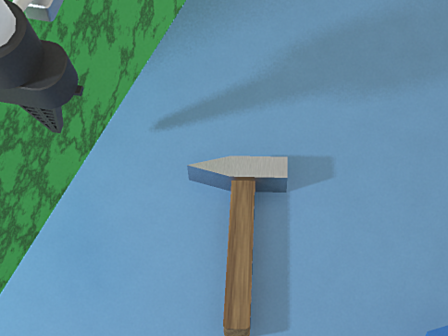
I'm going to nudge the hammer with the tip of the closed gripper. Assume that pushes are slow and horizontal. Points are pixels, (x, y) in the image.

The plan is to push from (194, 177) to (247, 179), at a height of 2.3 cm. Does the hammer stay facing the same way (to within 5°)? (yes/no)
yes
